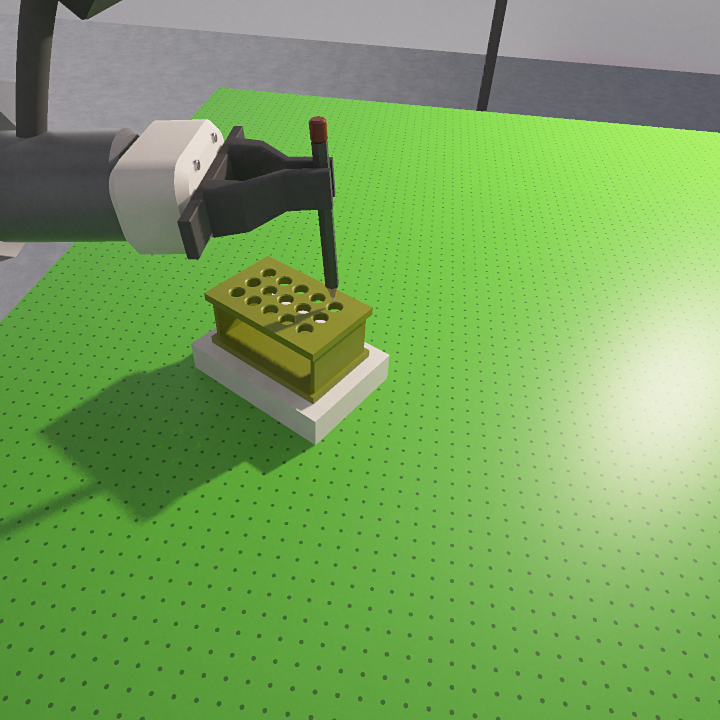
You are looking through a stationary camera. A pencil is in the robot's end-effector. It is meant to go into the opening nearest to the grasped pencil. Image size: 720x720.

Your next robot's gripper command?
Swing the pencil's top 5.1° to the right, pivoting on its lower end. Shift the pencil 0.8 mm to the right and 1.6 mm toward the viewer. Then slide it straight in.
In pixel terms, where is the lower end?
(333, 300)
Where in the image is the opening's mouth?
(334, 306)
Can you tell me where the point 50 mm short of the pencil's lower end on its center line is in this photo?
(326, 224)
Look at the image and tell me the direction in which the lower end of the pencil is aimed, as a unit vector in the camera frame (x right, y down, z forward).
[0.04, 0.74, 0.67]
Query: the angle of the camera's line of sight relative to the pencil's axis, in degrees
54.2°
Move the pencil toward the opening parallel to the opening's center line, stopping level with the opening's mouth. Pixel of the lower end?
(333, 305)
